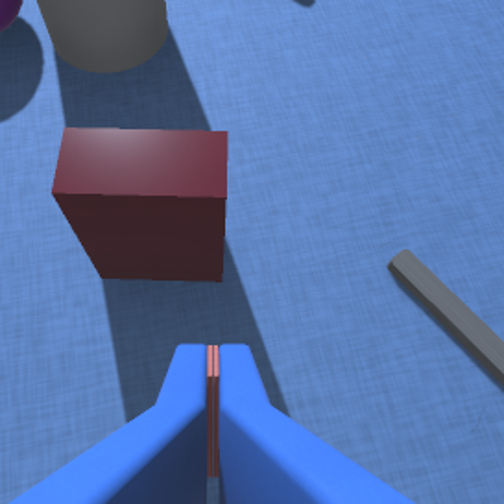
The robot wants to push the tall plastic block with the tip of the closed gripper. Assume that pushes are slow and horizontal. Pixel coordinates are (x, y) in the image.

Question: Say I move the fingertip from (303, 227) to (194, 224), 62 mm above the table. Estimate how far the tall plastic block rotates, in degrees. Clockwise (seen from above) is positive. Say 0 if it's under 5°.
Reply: 13
